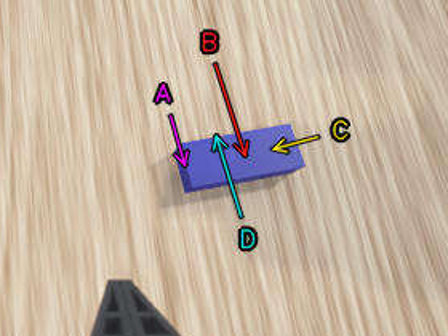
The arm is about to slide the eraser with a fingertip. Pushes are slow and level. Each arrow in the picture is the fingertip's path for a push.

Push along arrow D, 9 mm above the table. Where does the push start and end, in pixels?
From [241, 217] to [216, 136]

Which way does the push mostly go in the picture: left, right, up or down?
up

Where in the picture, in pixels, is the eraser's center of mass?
[237, 158]

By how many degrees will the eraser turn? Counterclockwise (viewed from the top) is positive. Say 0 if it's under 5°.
-44
